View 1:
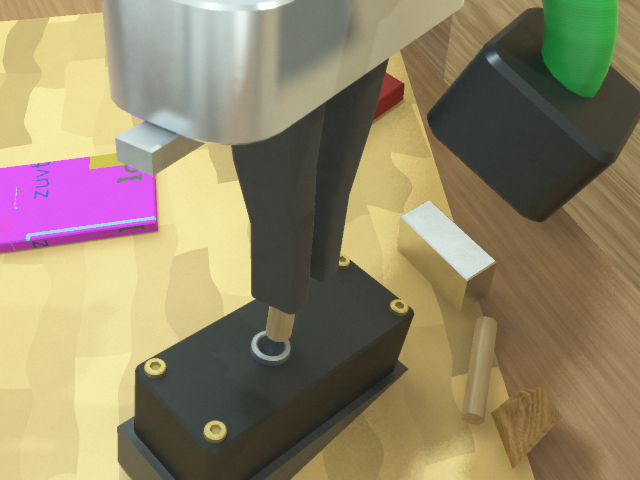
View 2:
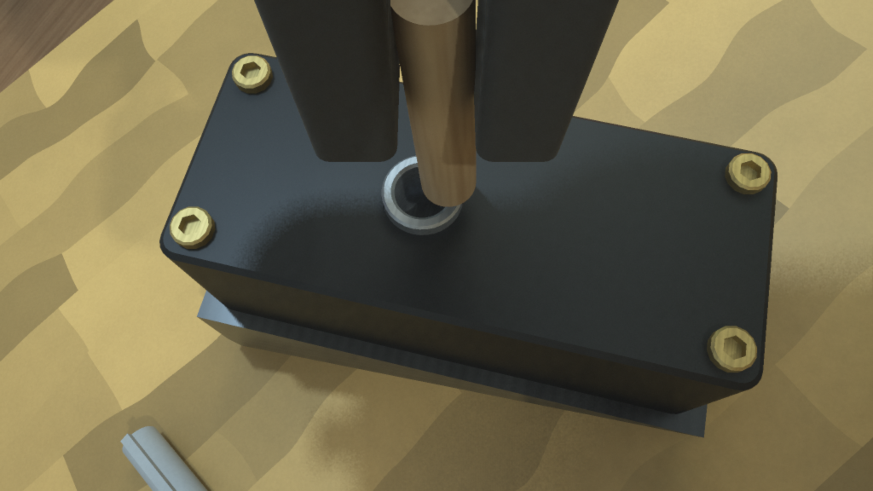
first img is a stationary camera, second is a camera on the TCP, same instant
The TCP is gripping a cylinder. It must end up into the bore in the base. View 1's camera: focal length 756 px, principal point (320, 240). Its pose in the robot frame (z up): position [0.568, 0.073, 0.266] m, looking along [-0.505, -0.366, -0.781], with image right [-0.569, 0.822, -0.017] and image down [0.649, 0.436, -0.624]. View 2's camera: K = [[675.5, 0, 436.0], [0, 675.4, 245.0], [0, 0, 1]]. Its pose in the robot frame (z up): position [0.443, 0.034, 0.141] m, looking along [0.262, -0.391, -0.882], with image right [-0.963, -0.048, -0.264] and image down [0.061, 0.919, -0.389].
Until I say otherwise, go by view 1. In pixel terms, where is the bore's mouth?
(271, 344)
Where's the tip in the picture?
(278, 331)
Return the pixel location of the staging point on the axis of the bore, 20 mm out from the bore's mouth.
(279, 302)
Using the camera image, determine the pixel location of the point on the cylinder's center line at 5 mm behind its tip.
(280, 322)
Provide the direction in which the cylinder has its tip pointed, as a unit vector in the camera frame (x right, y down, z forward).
[-0.15, 0.72, 0.67]
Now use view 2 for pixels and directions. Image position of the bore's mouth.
(422, 190)
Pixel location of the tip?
(448, 181)
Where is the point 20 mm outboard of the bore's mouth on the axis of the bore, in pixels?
(416, 126)
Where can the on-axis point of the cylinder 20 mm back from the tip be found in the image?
(442, 114)
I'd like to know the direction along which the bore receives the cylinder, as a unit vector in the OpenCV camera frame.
[0.02, 0.35, 0.94]
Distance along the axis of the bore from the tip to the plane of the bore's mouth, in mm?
2.5 mm
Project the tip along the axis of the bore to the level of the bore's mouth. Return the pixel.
(448, 188)
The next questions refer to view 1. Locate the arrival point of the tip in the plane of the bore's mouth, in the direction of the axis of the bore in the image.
(277, 336)
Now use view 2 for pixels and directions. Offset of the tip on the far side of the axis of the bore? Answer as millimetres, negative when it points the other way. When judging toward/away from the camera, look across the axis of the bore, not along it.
0.2
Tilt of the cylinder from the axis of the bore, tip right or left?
Right
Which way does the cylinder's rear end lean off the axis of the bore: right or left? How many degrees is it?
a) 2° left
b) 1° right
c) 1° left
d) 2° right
a
